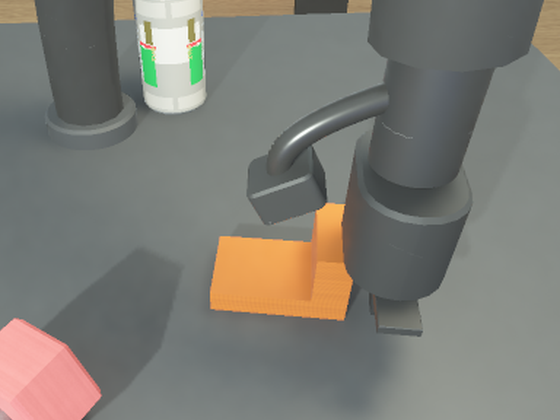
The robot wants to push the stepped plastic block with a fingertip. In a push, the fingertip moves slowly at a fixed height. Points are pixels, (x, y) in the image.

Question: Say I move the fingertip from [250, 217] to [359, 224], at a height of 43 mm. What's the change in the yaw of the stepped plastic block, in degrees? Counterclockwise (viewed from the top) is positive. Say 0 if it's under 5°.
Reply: -25
